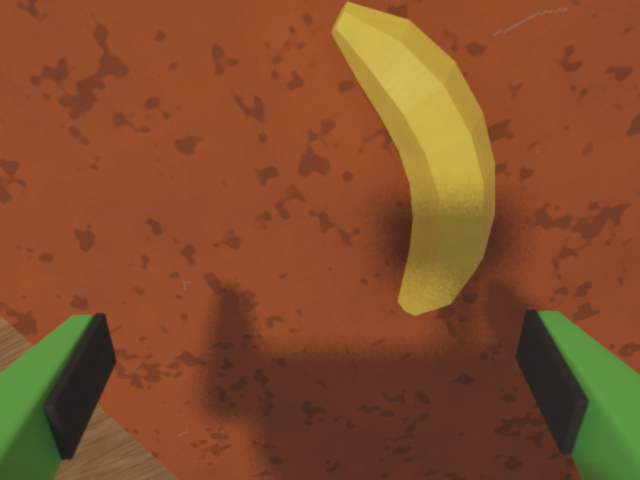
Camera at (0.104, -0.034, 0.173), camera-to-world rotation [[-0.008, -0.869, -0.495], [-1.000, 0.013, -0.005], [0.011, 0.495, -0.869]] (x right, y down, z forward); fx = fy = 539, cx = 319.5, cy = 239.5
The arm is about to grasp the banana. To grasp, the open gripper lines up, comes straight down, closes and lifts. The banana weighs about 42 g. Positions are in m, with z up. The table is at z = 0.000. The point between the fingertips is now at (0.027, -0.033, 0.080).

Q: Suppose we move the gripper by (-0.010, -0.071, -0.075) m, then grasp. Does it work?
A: Yes

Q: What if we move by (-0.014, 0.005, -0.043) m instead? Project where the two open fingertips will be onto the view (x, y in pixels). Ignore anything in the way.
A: (151, 279) and (448, 276)

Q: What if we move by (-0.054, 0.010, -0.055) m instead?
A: (163, 354) and (413, 351)
